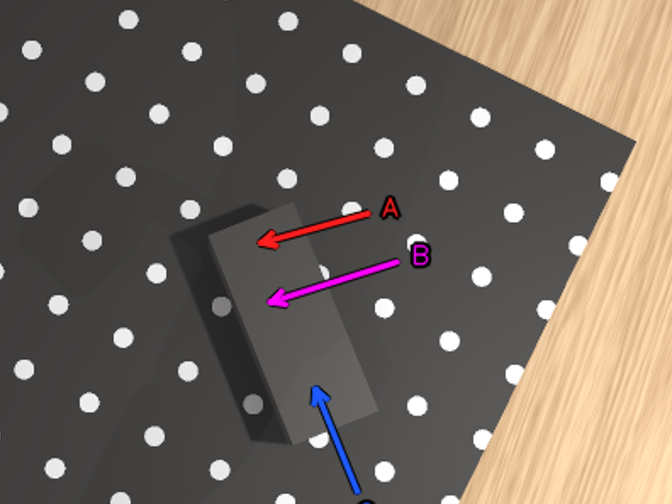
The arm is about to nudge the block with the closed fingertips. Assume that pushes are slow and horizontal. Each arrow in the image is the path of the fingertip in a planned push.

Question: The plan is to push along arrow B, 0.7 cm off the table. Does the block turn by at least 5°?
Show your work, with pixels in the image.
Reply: The push goes from (397, 262) to (270, 302).
In the image, it goes mostly left.
The center of mass is at (290, 326).
The push's line passes above the center of mass.
Pushing left, above the center of mass, turns it counterclockwise.
Answer: Yes
